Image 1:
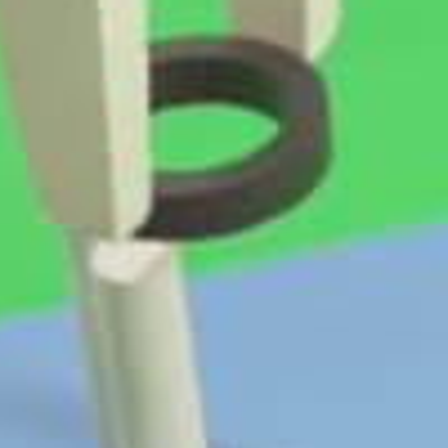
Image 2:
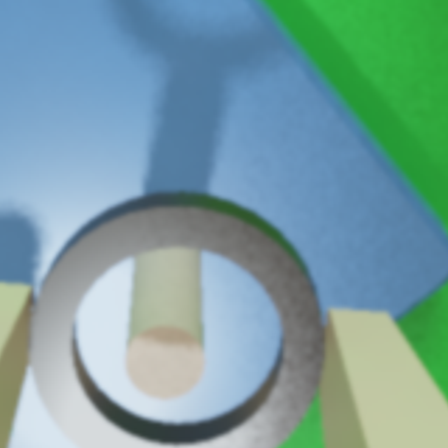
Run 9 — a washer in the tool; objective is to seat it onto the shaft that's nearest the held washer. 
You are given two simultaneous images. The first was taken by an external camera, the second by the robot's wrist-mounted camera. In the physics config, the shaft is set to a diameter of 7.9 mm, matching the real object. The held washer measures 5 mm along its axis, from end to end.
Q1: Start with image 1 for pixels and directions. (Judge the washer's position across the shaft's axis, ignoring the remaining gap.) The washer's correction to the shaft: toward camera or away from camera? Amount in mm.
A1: Away from camera, 6.1 mm.
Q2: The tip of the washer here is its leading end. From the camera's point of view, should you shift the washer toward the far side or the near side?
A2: The far side
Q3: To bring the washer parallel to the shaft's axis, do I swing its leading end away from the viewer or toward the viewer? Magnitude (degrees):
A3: 0.9° away
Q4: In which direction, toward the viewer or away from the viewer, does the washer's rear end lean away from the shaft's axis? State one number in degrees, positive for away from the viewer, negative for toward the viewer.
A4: 0.9
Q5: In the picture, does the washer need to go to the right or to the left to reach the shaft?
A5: It needs to go to the left.
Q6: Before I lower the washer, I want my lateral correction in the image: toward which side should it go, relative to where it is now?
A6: The left.
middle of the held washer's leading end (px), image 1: (192, 162)
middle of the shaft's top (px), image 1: (134, 255)
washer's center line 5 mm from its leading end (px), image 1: (187, 116)
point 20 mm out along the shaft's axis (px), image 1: (107, 78)
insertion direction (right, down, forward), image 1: [0.04, 0.87, 0.49]
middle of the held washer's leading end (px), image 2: (179, 327)
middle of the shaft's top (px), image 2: (164, 363)
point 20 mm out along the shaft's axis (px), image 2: (162, 446)
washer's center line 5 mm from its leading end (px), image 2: (178, 347)
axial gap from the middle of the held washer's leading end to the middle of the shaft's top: 13.7 mm
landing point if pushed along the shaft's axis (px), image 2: (179, 279)
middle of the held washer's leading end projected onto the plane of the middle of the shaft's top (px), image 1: (209, 282)
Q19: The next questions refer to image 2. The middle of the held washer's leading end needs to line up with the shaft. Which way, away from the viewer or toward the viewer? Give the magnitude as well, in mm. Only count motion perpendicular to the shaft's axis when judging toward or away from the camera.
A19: 8.8 mm away
